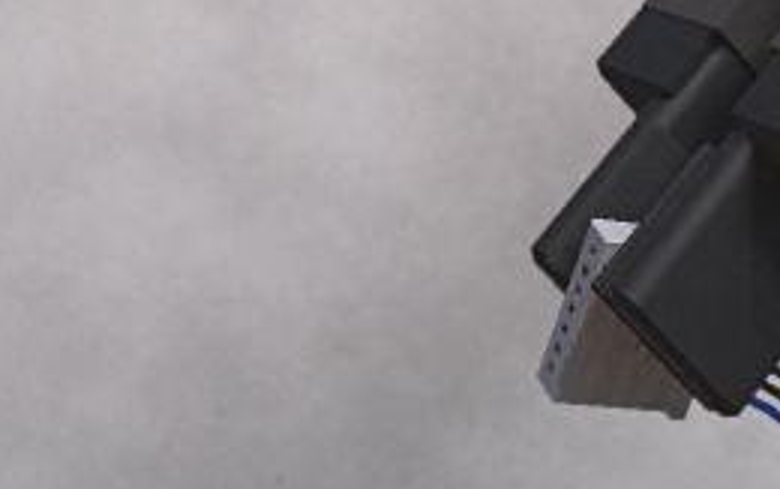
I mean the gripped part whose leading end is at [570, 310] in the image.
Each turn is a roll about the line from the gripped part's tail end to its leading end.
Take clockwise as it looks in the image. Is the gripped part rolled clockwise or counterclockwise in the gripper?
clockwise
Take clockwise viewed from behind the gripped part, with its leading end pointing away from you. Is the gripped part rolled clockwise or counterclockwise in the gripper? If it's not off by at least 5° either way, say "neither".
counterclockwise
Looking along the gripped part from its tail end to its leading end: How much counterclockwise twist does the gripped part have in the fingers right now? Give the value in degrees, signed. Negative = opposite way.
17
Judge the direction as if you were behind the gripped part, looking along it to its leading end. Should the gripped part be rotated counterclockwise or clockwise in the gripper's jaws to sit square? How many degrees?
17° clockwise
